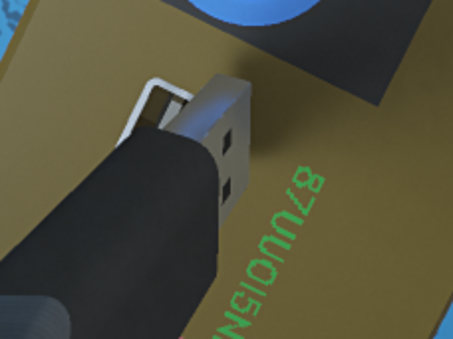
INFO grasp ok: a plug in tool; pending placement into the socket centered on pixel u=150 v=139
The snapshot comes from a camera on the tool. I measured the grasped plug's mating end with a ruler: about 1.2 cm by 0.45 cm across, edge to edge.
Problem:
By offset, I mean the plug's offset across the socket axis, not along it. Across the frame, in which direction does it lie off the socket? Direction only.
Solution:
right
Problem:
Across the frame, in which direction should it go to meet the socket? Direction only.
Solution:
left
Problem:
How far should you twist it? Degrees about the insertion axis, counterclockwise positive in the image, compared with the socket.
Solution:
-24
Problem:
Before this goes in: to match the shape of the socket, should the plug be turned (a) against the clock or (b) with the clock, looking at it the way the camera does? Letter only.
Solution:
b
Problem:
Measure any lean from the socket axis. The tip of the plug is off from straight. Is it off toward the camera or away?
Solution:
toward
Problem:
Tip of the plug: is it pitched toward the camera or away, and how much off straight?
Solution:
Toward, 7°
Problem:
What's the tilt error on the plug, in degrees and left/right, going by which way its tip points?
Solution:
19° right
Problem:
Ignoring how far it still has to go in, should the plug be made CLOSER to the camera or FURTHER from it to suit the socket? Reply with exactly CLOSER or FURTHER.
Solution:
FURTHER
